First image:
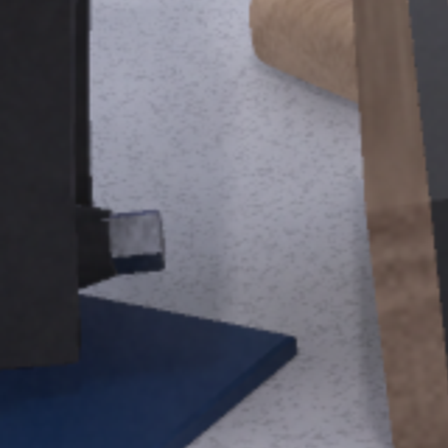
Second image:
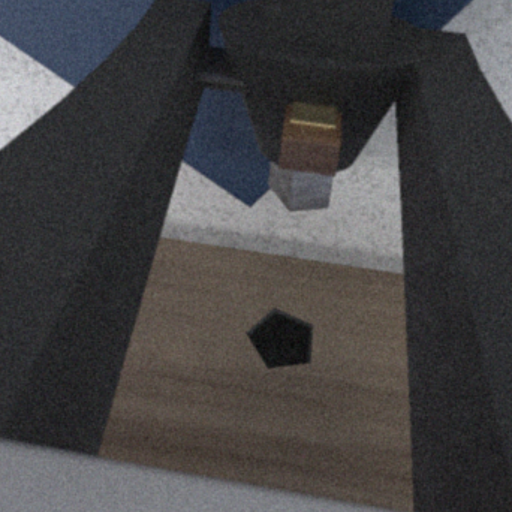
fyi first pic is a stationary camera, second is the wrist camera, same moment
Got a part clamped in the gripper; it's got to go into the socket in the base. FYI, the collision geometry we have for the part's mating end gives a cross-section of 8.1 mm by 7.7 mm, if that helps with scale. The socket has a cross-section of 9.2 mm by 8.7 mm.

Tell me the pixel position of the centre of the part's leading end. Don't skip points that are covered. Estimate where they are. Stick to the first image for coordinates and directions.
(161, 237)

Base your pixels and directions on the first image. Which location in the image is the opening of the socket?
(373, 217)

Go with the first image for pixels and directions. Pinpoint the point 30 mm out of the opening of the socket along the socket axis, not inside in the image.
(141, 242)

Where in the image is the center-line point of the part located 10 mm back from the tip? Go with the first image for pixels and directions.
(84, 246)

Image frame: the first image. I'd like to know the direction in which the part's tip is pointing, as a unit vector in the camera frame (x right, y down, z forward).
[0.99, -0.11, -0.02]

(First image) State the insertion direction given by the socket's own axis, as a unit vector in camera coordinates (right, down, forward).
[0.99, -0.11, -0.02]

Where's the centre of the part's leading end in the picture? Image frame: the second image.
(301, 191)

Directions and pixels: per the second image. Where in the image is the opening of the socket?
(282, 338)

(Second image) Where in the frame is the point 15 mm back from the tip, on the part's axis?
(314, 91)

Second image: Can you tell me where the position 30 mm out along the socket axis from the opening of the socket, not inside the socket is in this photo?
(304, 173)

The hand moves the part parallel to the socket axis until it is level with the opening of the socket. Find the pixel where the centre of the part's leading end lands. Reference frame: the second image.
(282, 340)

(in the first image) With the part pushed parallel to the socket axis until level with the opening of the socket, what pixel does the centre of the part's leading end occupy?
(373, 215)
